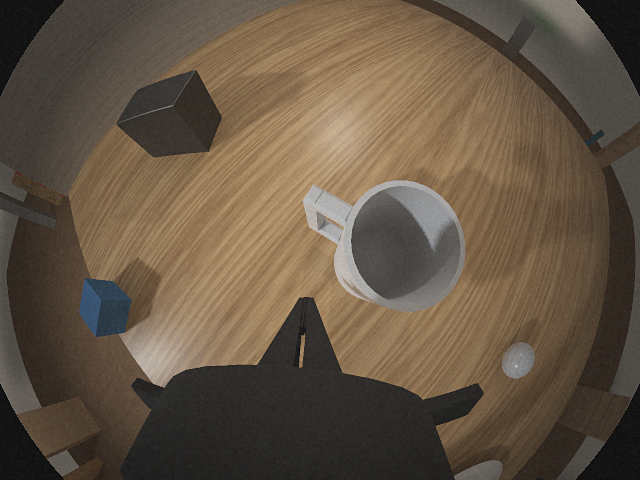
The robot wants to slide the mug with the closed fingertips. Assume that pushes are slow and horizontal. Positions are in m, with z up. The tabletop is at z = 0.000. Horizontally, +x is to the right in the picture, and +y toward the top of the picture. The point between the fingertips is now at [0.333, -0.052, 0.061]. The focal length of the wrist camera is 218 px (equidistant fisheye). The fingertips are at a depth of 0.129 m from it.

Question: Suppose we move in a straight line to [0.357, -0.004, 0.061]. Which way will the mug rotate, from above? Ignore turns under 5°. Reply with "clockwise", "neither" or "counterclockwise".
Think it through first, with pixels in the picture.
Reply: The push goes from [306, 300] to [344, 223].
In the picture, it goes mostly up.
The center of mass is at [376, 251]. Projected to the push's height, it's at [383, 246].
The push's line passes left of the center of mass.
Pushing up, left of the center of mass, turns it clockwise.
Answer: clockwise
